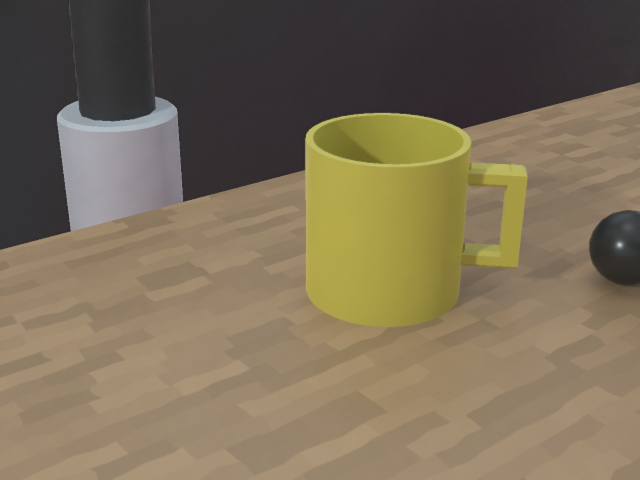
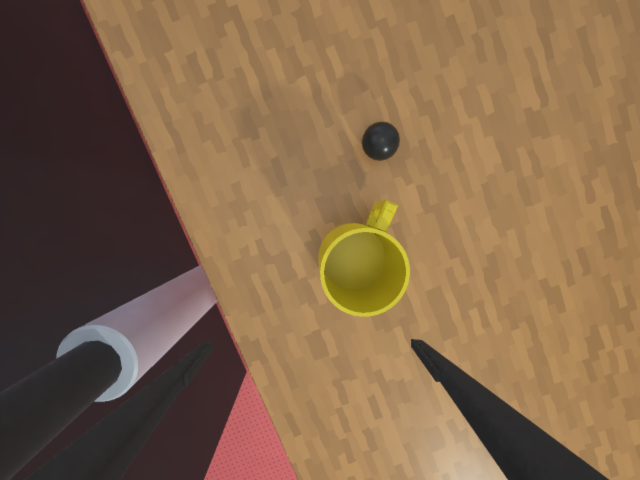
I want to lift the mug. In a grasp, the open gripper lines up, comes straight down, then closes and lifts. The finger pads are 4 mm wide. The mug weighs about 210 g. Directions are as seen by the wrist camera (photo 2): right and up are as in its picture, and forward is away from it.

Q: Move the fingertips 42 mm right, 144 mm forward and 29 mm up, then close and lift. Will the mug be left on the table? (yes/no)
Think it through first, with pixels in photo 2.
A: Open fingertips: [311, 262] and [410, 261]
Their height above the table: 62 mm
Way in: clear.
The fingers overlap it by 21 mm from their tips.
Width at the pads: 78 mm
Once gripped, the pads press on it head-on.
Weight: about 210 g
Center of mass: [359, 258], 5 mm horizontally from the middle of where it's gripped
The pads can hold that.
Answer: no

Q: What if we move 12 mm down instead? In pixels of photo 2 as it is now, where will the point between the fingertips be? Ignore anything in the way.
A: [312, 369]

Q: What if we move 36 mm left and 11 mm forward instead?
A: [244, 336]

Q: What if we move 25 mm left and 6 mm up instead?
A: [262, 331]

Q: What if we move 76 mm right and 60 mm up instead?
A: [469, 218]

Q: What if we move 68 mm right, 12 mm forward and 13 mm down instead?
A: [442, 361]

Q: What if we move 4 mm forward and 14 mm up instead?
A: [313, 312]

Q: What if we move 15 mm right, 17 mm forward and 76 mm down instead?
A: [340, 474]

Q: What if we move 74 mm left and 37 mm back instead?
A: [106, 378]
